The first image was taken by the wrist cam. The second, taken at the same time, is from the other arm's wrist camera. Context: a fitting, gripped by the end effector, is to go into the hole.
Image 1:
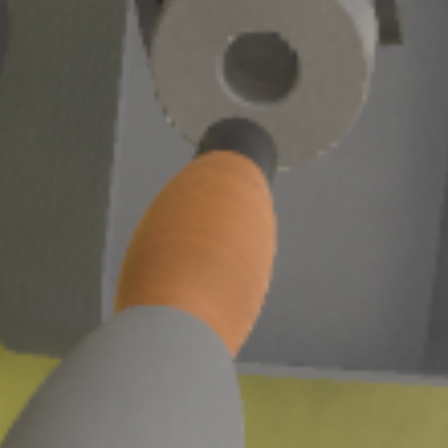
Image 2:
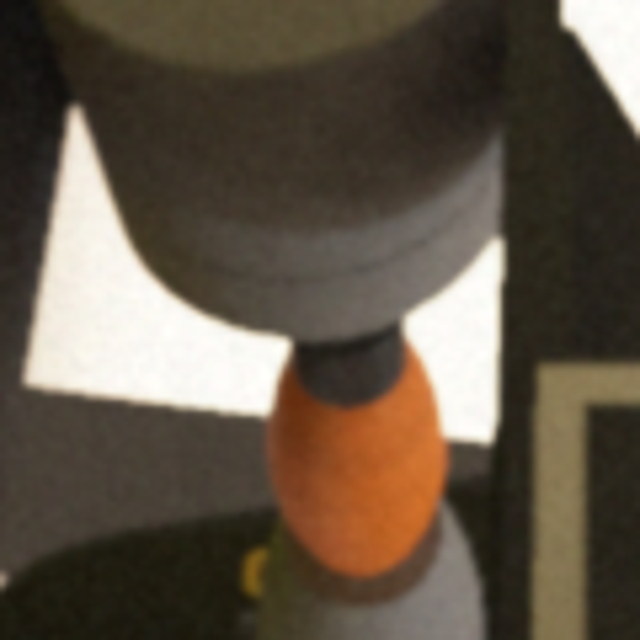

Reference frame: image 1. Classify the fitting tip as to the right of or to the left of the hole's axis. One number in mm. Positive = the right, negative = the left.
+0.1
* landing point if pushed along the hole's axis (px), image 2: [318, 154]

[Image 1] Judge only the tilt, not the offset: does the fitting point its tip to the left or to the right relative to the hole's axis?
right

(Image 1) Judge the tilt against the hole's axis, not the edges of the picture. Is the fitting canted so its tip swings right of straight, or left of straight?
Right
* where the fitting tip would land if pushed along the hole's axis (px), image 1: [259, 70]
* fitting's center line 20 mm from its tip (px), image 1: [195, 274]

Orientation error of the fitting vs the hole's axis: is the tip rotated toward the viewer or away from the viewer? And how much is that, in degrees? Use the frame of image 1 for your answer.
1 deg toward
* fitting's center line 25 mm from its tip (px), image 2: [359, 482]
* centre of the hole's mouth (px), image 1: [259, 69]
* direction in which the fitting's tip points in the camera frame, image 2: [0.05, -0.57, -0.82]
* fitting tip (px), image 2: [346, 303]
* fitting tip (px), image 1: [239, 152]
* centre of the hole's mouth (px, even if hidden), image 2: [317, 156]
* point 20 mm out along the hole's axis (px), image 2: [351, 335]

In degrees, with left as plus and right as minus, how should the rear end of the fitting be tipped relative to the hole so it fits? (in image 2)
-3°

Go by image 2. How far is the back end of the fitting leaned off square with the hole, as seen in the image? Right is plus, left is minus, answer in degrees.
-3°
